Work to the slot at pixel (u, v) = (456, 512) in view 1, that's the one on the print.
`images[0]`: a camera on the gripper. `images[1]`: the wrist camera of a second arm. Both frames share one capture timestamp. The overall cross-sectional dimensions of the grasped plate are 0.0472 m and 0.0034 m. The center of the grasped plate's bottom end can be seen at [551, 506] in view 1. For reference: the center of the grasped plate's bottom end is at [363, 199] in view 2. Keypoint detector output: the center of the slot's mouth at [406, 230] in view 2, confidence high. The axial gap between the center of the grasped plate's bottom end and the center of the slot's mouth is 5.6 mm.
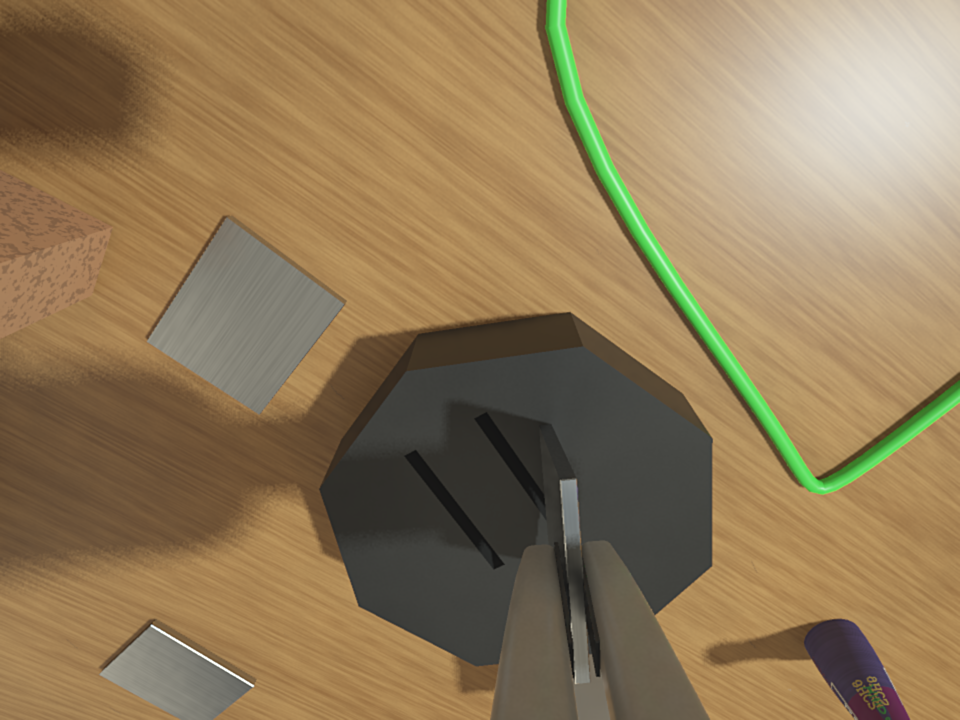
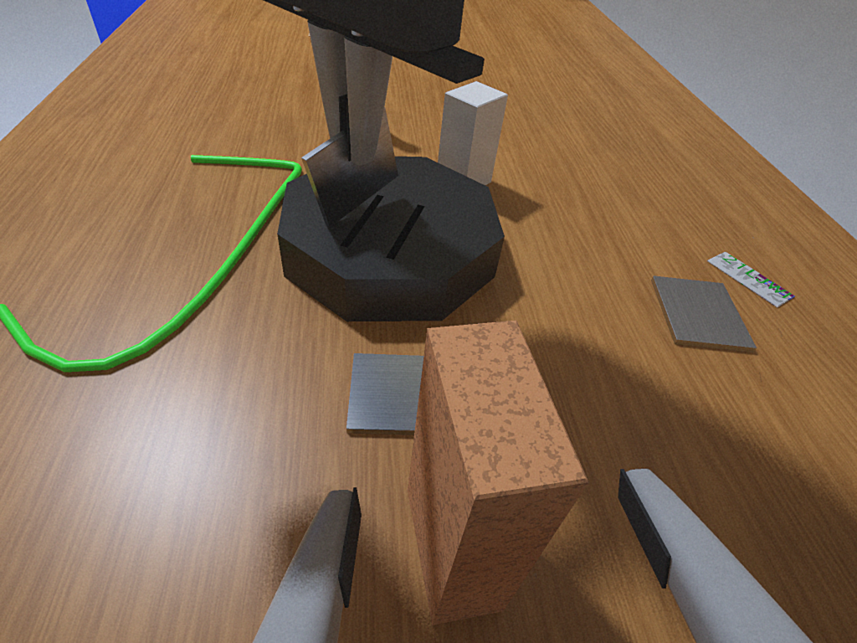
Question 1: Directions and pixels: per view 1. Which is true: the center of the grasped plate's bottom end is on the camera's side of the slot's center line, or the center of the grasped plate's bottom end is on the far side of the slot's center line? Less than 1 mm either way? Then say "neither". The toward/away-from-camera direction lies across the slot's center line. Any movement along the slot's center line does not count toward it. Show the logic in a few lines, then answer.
View 1: leading end at [551, 506], slot at [456, 512]
View 2: leading end at [363, 199], slot at [406, 230]
Let g be the gap along the axis, d the offset away from view 1's camera, and s the offset to the right in view 1
s ≈ 26.7 mm
In view 1 it looks -3.5 mm out along the axis: 0.63 g + 0.77 d - 0.1 s = -3.5
In view 2 it looks -22.7 mm across the axis (right is positive): 0.72 d - 0.69 s = -22.7
Solving: g = 5.9 mm, d = -5.9 mm
Answer: camera's side

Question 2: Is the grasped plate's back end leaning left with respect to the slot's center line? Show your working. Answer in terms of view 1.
Leading end at [551, 506]
30 mm back along its center line: [569, 564]
If it were straight, that would be at [564, 590]
The difference has a component of 5.2 px right
At about 4.44 px/mm, that's 5.2 / 4.44 = 1.2 mm
Its back end leans asin(1.2 / 30) = 2° that way, so its leading end points left
Answer: no

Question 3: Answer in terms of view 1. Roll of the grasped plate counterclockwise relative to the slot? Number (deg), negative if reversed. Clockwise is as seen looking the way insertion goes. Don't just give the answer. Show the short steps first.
Across its leading end, its midline runs from [545, 507] to [557, 506]
Matched to the slot, that would run from [546, 509] to [556, 503]
So it's rolled about 26° clockwise
Answer: -26

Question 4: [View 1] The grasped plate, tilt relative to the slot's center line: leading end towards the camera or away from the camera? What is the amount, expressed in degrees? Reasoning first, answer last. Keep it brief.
Leading end at [551, 506]
30 mm back along its center line: [569, 564]
If it were straight, that would be at [564, 590]
The difference has a component of 23.6 px towards the camera
At about 3.37 px/mm, that's 23.6 / 3.37 = 7.0 mm
Its back end leans asin(7.0 / 30) = 13° that way, so its leading end points away from the camera
Answer: away, 13 deg
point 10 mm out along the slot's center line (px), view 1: [454, 536]
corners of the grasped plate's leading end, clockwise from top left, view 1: [538, 425], [551, 423], [563, 583], [551, 585]
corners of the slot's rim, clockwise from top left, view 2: [417, 204], [425, 206], [393, 259], [385, 257]
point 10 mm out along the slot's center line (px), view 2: [407, 212]
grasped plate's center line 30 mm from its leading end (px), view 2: [349, 147]
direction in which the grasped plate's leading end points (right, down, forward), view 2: [0.13, 0.59, 0.80]
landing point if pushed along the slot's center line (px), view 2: [363, 209]
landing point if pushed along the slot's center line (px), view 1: [549, 494]
